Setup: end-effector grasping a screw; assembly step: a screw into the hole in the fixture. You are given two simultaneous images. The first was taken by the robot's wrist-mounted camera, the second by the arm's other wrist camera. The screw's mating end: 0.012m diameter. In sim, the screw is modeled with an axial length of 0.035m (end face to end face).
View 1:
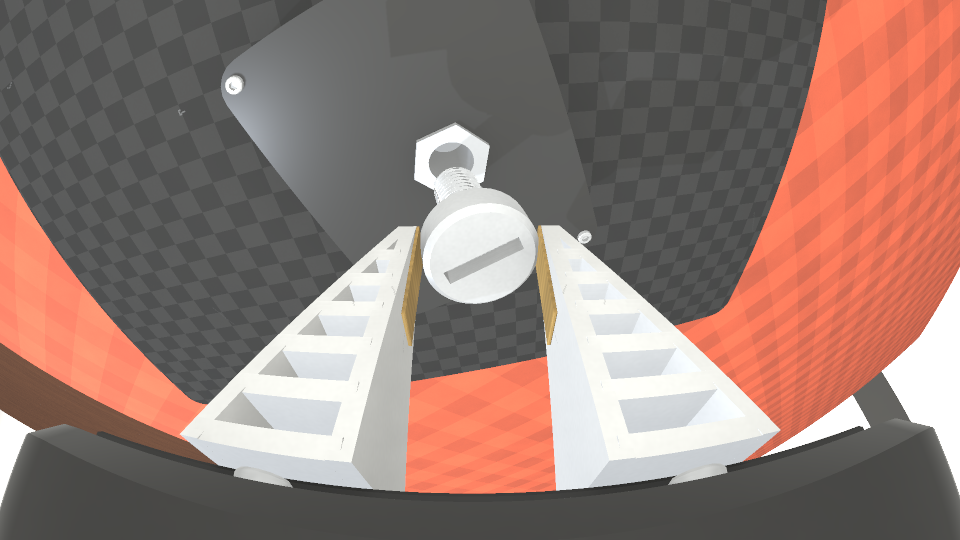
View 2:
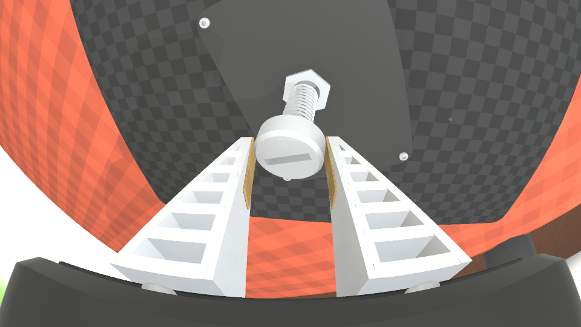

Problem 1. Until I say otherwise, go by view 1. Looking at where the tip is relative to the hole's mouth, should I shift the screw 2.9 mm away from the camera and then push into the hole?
Not yet. That move goes the wrong way. Swing the screw's back end 4 degrees left and 8 degrees away from the camera, pivoting on its tip. Shift the screw 2.9 mm towards the camera. Then push it straight in.
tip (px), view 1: (455, 187)
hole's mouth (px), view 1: (451, 162)
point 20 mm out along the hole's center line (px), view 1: (460, 202)
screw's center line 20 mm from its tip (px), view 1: (469, 222)
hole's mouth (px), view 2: (306, 93)
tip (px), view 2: (304, 95)
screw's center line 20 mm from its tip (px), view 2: (295, 127)
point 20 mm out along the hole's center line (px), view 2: (300, 116)
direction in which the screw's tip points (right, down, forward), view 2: [0.19, -0.76, 0.62]
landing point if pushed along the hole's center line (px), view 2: (306, 87)
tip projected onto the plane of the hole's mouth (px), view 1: (452, 171)
